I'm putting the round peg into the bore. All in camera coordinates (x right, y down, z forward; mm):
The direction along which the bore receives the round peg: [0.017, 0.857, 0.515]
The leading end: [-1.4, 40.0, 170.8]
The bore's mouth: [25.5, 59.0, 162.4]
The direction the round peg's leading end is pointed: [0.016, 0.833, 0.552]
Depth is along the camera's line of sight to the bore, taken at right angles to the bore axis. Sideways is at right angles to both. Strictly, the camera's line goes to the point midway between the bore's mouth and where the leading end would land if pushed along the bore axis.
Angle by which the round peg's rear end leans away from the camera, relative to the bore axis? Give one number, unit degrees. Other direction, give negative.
-3

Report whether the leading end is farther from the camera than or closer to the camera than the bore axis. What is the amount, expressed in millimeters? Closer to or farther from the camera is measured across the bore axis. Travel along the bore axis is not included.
farther, 14.6 mm

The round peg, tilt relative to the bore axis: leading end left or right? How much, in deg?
0 degrees

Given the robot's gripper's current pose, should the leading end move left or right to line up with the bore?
right
